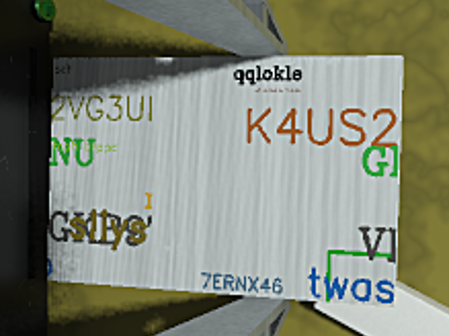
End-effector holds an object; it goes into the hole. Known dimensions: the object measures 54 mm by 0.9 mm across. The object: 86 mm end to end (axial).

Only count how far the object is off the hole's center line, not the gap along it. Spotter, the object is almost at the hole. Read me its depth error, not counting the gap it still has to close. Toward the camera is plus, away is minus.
-2.2 mm

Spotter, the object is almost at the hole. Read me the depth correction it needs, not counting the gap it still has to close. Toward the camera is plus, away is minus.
+2.2 mm

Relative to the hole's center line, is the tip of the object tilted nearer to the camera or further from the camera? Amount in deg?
Further, 2°

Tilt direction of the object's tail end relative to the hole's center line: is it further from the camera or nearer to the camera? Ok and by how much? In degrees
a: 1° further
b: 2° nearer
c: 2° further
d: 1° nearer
b

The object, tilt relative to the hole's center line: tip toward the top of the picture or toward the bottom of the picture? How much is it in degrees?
Up, 1°
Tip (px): (51, 169)
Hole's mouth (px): (32, 163)
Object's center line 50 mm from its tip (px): (242, 175)
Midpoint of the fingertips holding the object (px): (272, 176)
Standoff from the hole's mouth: 3.2 mm
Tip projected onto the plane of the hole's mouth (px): (39, 169)
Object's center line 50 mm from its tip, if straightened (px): (246, 170)
